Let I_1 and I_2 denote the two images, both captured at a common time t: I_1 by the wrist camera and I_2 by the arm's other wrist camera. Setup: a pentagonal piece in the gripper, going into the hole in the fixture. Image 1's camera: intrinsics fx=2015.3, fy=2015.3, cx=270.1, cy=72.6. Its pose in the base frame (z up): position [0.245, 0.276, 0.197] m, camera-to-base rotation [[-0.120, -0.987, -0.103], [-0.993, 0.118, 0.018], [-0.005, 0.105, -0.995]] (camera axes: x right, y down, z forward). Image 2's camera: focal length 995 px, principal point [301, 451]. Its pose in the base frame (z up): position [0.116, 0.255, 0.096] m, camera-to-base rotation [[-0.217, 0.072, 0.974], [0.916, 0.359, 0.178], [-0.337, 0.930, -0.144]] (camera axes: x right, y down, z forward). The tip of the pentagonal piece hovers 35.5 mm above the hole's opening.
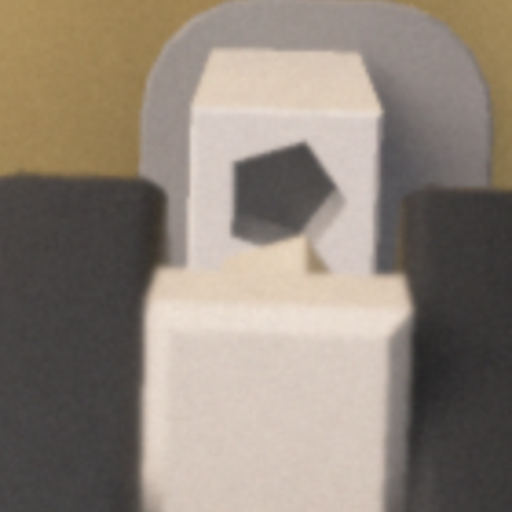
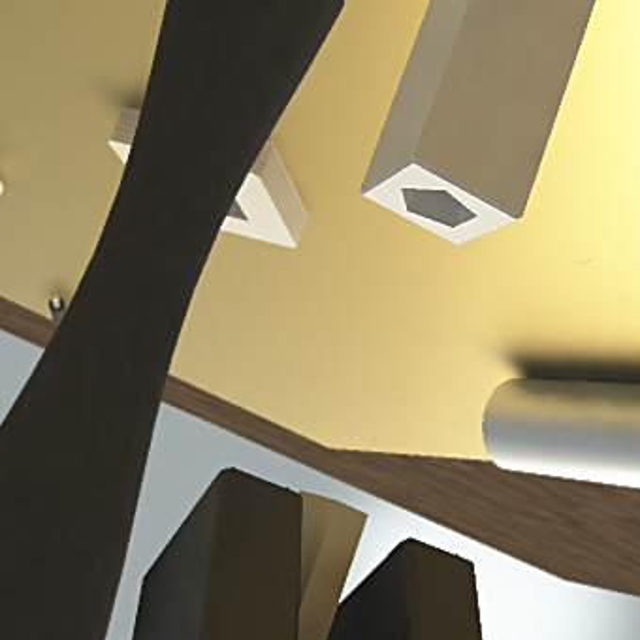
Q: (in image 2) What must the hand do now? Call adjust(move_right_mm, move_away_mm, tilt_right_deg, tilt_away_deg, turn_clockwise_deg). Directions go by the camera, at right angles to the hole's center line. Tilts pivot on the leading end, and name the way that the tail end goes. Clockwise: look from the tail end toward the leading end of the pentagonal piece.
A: adjust(-0.1, -0.3, -1, 0, 0)
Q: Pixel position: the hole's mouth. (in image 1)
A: [284, 200]
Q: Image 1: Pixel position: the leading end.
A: [281, 301]
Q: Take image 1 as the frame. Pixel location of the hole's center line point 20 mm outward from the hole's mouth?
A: [284, 252]
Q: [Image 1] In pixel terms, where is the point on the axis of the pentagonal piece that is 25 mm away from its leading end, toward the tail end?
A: [275, 422]
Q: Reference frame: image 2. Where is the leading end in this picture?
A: [333, 503]
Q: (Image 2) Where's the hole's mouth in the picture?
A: [436, 207]
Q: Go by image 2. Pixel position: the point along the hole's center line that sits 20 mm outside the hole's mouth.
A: [379, 370]
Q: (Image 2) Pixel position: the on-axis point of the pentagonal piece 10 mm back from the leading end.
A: [302, 591]
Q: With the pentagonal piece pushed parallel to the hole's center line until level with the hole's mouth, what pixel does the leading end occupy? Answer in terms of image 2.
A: [437, 208]
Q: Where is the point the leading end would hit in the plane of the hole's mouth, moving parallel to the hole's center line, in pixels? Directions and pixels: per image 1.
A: [281, 198]
